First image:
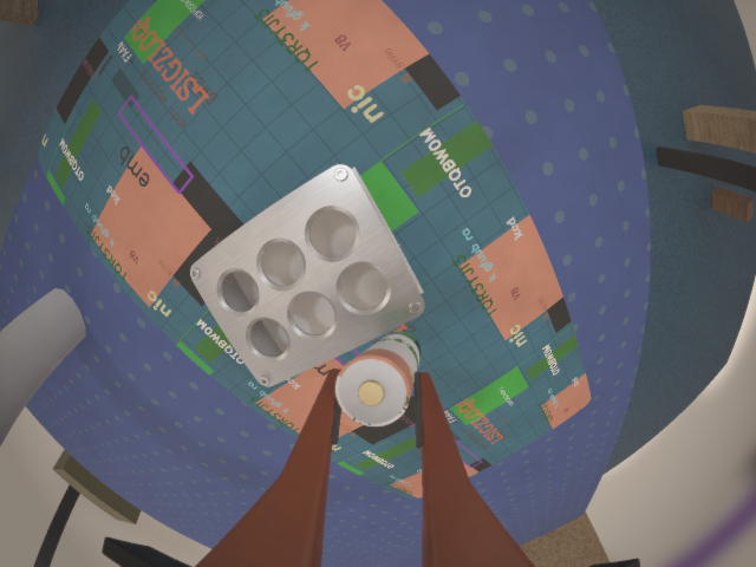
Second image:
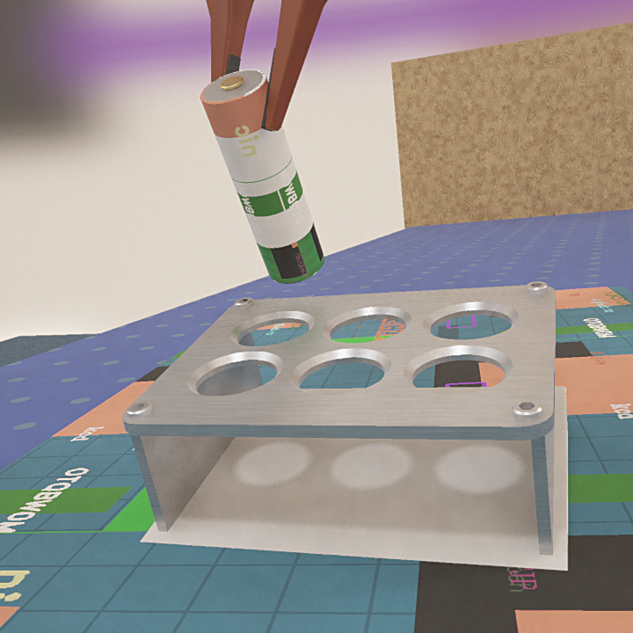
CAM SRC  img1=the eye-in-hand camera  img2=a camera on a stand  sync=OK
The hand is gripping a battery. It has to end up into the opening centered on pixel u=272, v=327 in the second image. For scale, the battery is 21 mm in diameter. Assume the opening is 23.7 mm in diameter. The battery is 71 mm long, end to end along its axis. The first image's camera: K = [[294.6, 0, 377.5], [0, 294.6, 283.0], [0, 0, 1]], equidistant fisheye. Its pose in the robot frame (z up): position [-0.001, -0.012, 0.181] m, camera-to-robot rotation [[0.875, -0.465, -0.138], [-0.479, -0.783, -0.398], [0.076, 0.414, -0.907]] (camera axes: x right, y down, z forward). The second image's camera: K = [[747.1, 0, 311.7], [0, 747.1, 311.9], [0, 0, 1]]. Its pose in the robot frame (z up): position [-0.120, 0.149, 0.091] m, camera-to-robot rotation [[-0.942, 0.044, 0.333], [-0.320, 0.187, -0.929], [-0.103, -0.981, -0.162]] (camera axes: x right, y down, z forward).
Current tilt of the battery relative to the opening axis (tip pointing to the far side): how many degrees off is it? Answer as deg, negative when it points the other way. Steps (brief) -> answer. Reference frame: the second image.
If it were straight, the battery would be seen about 73° from end-on
It's seen about 55° from end-on
Its back end leans 73 - 55 = 18° to the near side, so its tip points to the far side
Answer: 18

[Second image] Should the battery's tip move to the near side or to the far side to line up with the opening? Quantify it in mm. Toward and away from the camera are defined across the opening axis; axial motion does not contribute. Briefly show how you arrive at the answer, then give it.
The second image: tip at (296, 265), opening at (272, 327)
The first image: tip at (400, 351), opening at (363, 288)
Let g be the gap along the axis, d the offset away from the second image's camera, and s the offset to the right in the second image
s ≈ 12.0 mm
In the second image it looks 20.2 mm out along the axis: 0.93 g + 0.36 d - 0.01 s = 20.2
In the first image it looks 26.2 mm across the axis (right is positive): 0.92 d - 0.38 s = 26.2
Solving: g = 8.9 mm, d = 33.4 mm
Answer: 33.4 mm to the near side
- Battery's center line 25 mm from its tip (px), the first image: (393, 361)
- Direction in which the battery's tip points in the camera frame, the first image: [0.18, 0.07, 0.98]
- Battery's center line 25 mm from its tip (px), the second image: (276, 208)
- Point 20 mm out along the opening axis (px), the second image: (260, 269)
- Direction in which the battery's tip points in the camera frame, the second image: [0.26, 0.73, 0.63]
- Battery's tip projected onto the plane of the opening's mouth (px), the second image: (300, 288)
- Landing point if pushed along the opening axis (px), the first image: (399, 344)

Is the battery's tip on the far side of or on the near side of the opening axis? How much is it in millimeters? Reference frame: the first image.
29.5 mm to the far side

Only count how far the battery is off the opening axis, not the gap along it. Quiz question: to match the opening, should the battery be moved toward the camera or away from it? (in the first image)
Toward it
